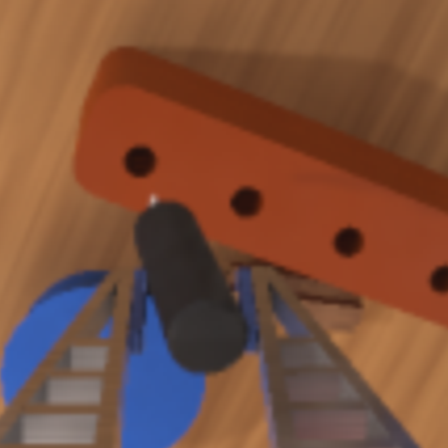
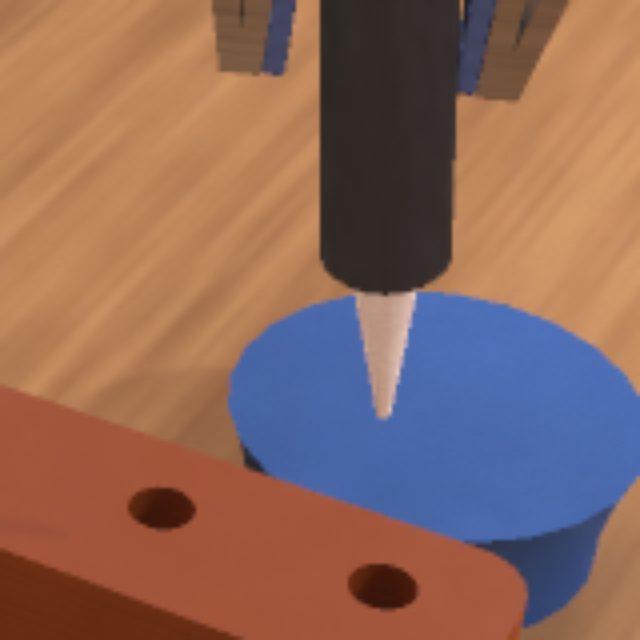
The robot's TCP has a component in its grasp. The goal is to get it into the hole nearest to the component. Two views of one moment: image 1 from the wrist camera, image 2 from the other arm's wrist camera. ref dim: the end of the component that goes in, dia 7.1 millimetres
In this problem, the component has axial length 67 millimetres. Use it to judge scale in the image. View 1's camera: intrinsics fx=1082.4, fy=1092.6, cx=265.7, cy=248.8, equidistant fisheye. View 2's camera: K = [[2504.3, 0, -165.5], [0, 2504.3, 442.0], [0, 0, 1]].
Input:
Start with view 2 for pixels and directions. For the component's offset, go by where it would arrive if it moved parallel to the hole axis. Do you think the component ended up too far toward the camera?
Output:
No

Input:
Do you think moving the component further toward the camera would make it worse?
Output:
No

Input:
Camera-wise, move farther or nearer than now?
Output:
Nearer

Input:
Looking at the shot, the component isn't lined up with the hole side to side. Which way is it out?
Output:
Left

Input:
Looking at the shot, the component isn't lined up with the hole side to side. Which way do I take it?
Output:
Right

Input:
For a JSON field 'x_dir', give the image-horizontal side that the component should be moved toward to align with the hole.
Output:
right

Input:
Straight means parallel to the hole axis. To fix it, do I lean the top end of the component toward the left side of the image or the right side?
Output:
Right side
